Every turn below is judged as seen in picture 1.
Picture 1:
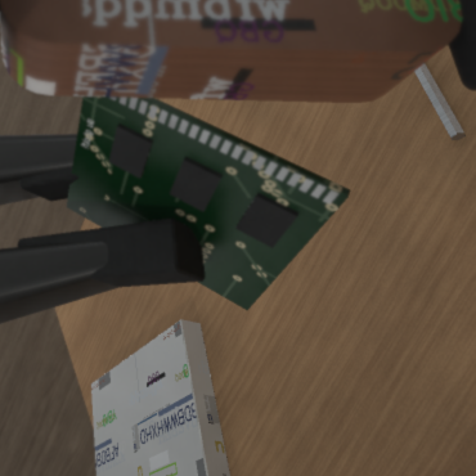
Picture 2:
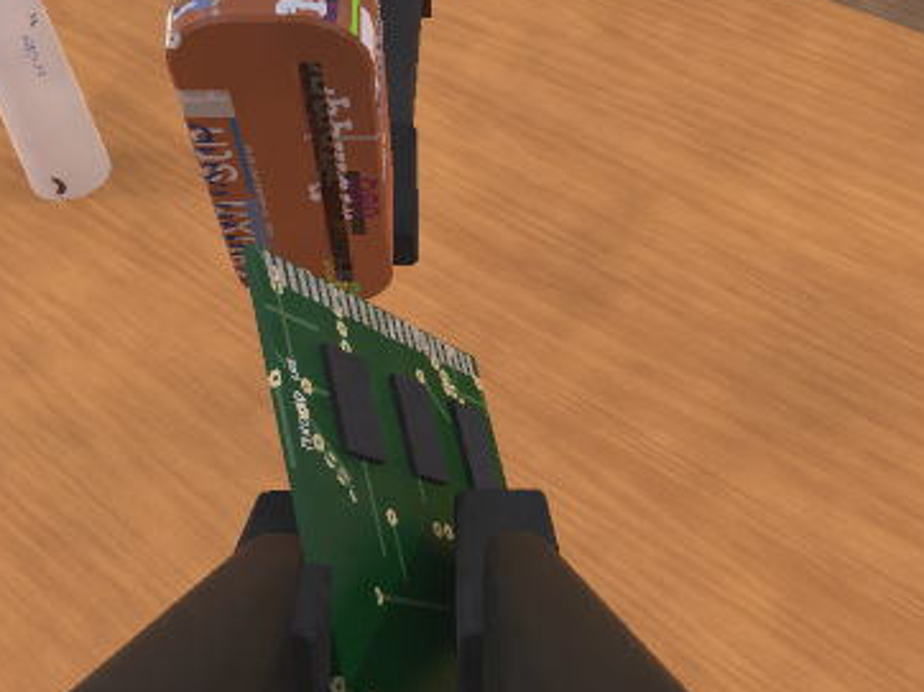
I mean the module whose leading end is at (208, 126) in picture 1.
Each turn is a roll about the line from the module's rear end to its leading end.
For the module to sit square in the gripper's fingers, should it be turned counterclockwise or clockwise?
counterclockwise
